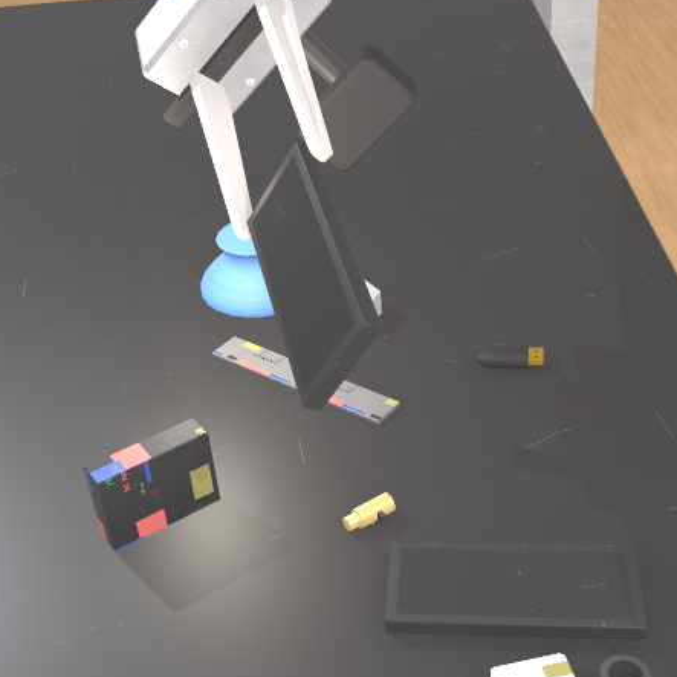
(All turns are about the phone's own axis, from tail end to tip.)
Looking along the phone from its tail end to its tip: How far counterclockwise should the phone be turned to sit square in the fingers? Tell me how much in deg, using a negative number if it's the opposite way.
11
